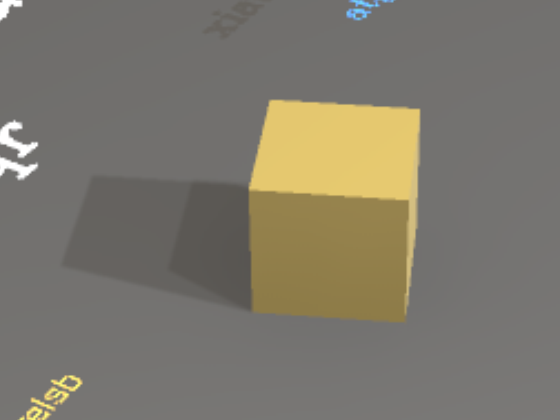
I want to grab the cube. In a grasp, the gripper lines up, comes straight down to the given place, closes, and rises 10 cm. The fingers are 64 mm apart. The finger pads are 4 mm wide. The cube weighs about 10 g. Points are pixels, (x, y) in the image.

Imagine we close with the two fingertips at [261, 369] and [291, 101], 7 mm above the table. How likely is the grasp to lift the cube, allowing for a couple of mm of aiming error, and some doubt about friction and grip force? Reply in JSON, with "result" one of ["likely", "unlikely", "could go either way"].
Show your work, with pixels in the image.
Way in: clear.
The fingers overlap it by 15 mm from their tips.
Width at the pads: 22 mm
Once gripped, the pads press on it head-on.
Weight: about 10 g
Center of mass: [336, 210], 10 mm horizontally from the middle of where it's gripped
The pads can hold that.
Answer: {"result": "likely"}
